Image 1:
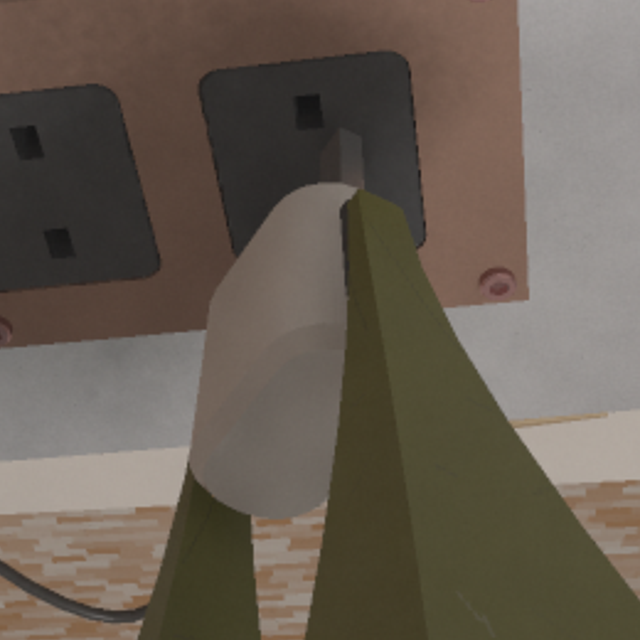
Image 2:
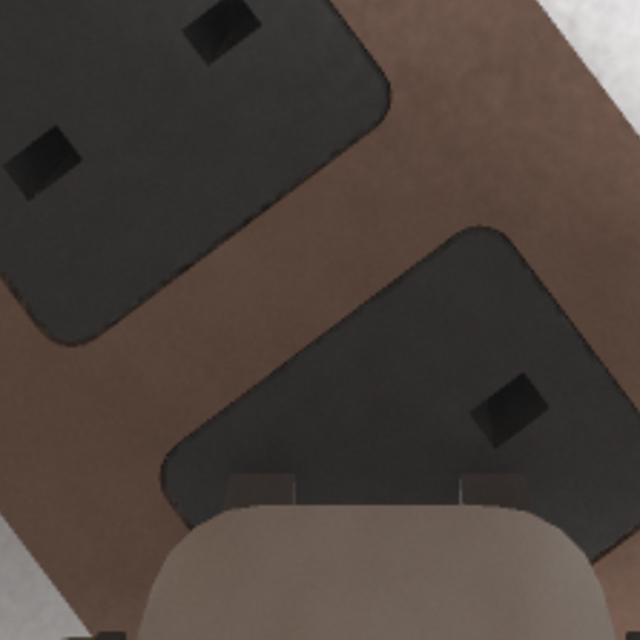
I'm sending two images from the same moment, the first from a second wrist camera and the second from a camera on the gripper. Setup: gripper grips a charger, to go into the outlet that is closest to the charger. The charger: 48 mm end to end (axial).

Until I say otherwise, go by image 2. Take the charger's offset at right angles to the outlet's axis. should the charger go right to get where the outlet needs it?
yes

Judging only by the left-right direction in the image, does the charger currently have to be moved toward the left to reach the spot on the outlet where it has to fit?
No

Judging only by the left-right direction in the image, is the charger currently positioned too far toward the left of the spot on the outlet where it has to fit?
Yes

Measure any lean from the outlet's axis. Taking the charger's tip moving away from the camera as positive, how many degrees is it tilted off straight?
2°

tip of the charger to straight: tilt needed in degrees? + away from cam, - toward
-2°

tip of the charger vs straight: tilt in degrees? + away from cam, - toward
+2°

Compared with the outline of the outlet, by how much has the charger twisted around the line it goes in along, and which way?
Clockwise, 37°.

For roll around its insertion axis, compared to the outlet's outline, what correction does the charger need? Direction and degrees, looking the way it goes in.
Counterclockwise 37°

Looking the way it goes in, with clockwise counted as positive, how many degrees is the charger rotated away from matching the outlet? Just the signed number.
+37
